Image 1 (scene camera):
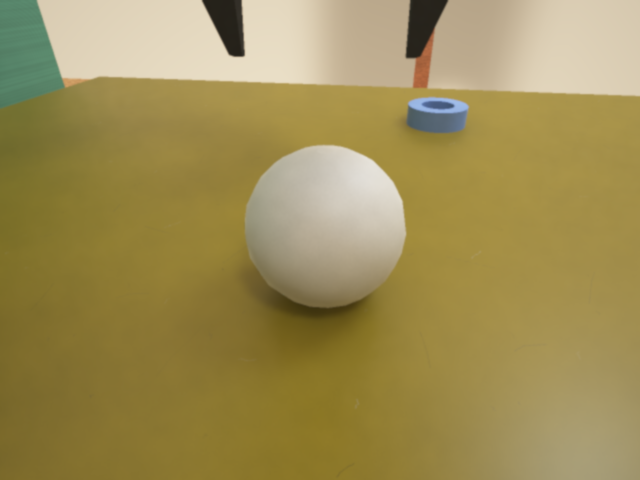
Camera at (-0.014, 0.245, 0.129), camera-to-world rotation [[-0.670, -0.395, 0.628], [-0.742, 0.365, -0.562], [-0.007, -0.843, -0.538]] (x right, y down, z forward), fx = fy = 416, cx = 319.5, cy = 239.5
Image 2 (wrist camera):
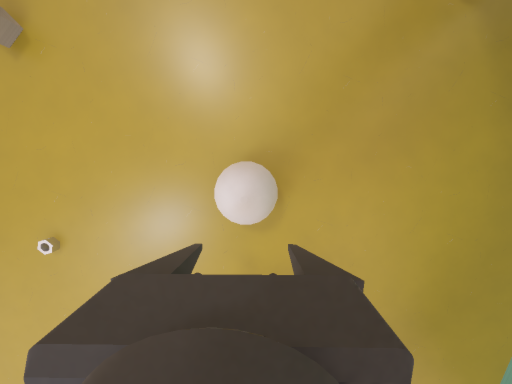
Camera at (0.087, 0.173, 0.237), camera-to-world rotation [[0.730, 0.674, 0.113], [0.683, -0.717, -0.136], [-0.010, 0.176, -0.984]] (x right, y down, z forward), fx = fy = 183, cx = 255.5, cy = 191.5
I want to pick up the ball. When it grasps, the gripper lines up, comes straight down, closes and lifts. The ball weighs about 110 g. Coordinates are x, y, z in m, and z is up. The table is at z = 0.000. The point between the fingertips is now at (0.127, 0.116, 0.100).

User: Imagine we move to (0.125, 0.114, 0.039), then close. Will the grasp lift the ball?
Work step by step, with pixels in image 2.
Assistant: Open fingertips: (216, 221) and (276, 221)
Their height above the table: 0.039 m
Way in: clear.
The fingers overlap it by 0.013 m from their tips.
They meet a corner or a slope.
That's too steep for friction to hold.
Answer: No
